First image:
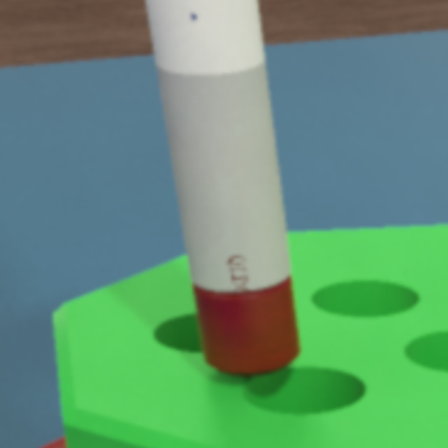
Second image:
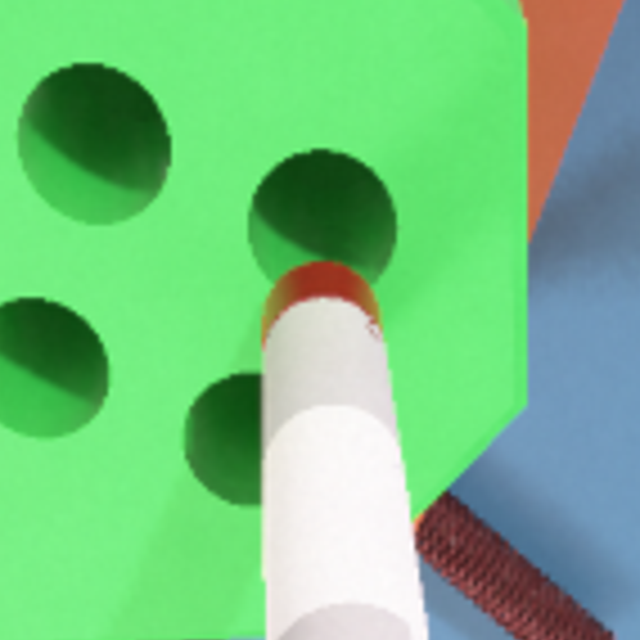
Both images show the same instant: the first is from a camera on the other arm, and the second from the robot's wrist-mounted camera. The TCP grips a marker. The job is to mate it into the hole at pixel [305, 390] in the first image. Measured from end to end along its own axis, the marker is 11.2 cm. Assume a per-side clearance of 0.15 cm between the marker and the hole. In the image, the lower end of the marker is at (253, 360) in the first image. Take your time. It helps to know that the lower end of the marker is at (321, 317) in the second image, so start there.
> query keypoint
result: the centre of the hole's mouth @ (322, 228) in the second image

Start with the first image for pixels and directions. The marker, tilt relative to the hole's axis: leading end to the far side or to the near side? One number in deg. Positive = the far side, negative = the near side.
1
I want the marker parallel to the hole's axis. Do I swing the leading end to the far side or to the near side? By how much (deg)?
near side, 1°
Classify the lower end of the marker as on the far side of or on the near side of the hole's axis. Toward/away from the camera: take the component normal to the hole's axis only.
far side
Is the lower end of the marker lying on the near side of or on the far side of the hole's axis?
far side
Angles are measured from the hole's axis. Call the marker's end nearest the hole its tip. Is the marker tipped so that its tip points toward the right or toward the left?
Its tip points toward the right.
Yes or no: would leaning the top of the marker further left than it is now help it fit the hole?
no
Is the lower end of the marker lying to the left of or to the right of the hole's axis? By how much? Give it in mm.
left, 5.7 mm
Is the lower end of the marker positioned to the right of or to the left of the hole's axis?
left
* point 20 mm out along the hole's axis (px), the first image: (294, 229)
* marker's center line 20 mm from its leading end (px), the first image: (230, 201)
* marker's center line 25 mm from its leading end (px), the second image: (329, 418)
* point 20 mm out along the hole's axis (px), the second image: (317, 295)
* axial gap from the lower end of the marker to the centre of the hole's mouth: 1.8 mm
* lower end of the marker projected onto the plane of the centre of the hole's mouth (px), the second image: (321, 311)
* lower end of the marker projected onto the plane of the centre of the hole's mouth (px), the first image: (254, 374)
